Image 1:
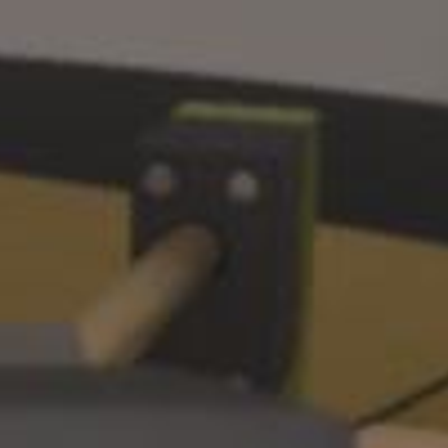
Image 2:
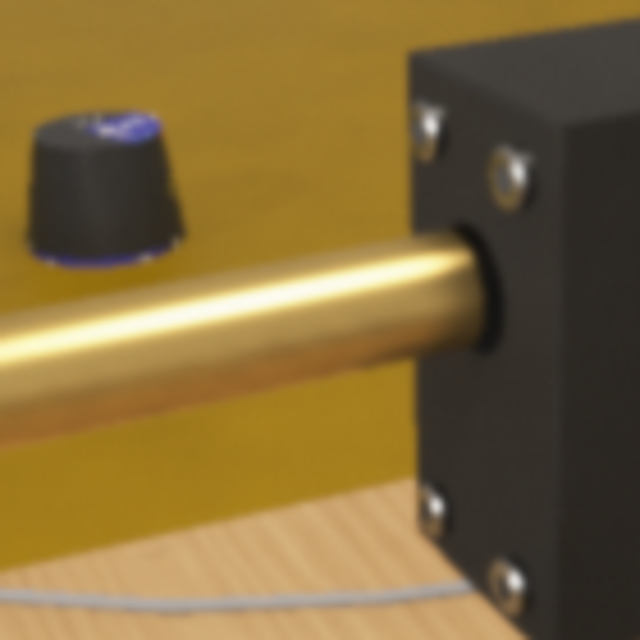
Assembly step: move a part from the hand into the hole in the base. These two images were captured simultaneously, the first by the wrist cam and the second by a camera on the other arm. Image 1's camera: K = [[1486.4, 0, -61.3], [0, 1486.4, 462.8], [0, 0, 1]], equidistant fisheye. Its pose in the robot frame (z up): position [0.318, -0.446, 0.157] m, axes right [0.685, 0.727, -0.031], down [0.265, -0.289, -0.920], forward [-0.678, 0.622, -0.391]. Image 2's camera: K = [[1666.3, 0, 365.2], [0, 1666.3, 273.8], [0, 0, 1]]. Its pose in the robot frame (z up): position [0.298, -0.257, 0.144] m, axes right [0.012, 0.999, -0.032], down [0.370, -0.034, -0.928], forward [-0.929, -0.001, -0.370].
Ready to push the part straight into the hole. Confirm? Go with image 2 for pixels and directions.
Yes. It's lined up and straight, so guide it straight in.
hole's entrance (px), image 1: (196, 251)
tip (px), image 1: (193, 251)
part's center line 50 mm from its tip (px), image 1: (105, 340)
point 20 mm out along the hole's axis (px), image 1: (167, 281)
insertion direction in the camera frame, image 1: [0.38, -0.37, 0.85]
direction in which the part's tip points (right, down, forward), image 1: [0.40, -0.37, 0.84]
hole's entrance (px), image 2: (472, 289)
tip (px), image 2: (455, 289)
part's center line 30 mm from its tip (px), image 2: (103, 362)
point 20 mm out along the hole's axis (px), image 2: (247, 336)
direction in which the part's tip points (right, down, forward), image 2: [0.91, -0.18, 0.36]
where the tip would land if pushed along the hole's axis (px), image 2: (471, 286)
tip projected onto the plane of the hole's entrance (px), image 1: (194, 249)
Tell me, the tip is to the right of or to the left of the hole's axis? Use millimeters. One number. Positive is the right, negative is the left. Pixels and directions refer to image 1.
-0.2
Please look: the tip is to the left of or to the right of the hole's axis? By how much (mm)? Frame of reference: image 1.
left, 0.2 mm
